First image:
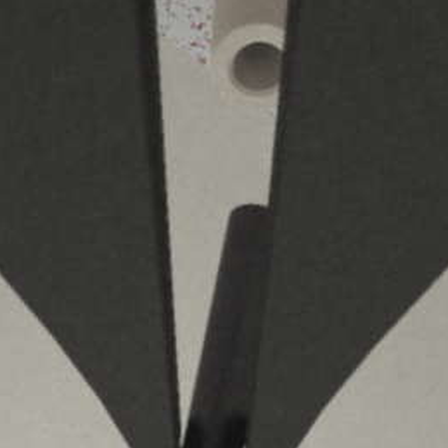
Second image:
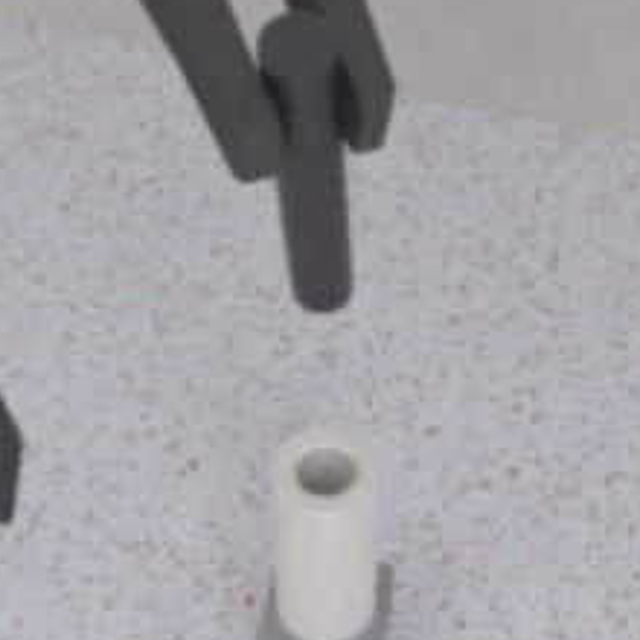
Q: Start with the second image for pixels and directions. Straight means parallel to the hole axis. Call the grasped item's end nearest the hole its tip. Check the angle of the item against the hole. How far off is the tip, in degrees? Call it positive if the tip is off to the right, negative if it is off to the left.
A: +3°
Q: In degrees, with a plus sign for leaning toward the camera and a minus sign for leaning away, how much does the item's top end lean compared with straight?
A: +14°
